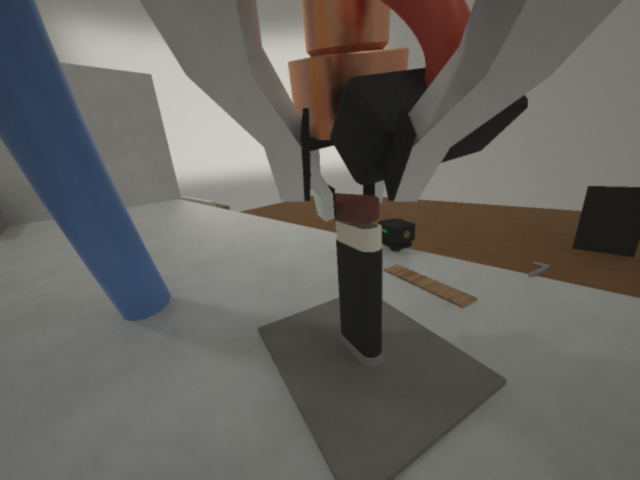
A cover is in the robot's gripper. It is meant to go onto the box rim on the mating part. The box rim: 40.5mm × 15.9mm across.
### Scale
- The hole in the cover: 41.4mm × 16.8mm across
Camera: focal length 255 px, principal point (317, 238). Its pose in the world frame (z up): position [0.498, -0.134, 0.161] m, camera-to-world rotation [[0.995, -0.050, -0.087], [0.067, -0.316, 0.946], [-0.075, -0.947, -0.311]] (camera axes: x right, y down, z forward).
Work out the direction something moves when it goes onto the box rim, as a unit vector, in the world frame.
[0.00, 0.00, -1.00]

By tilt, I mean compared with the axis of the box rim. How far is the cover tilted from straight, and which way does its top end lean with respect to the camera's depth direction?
10 degrees, top end toward the camera

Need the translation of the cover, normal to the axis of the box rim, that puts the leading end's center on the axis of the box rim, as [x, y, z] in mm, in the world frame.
[5.8, -3.7, 0.0]

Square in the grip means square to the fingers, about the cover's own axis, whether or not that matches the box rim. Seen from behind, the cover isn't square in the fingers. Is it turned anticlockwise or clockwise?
anticlockwise

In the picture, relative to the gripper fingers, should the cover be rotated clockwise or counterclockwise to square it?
It should be rotated clockwise.

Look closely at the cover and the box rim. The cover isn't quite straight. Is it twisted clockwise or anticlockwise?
anticlockwise

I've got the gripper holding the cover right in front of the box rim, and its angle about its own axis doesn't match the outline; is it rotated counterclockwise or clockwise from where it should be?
It's rotated 27° counterclockwise from where it should be.

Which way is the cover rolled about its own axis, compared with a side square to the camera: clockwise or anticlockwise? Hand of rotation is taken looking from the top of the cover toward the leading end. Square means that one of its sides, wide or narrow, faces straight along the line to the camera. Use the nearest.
Clockwise

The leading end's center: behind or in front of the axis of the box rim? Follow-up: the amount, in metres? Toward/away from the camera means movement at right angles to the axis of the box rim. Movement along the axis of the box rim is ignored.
Can't tell exactly from this view: somewhere between 0.0050 m in front and 0.0070 m behind. I'd look again from closer, or from another side.

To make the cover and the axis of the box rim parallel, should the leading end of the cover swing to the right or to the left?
Left

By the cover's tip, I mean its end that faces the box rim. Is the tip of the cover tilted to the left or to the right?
The tip is tilted to the right.

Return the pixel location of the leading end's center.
(348, 215)

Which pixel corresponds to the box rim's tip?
(357, 222)

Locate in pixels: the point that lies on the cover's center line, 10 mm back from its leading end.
(347, 202)

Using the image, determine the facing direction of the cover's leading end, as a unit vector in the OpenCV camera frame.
[0.14, 0.88, 0.46]

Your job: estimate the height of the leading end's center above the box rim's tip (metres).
0.0047 m

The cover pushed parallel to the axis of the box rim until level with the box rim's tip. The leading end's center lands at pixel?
(348, 221)

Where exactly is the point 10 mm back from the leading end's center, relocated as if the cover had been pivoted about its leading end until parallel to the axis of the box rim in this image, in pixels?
(347, 201)
